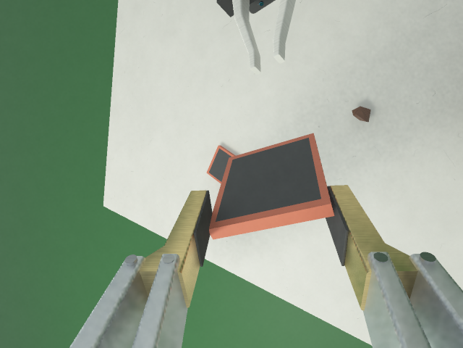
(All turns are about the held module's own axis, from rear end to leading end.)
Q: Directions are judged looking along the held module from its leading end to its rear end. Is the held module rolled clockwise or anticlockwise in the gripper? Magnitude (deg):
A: 16° clockwise

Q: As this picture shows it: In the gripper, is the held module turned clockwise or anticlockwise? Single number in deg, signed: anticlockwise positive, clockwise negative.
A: 16

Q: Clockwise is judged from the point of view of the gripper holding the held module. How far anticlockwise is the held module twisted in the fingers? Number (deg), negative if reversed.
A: 16
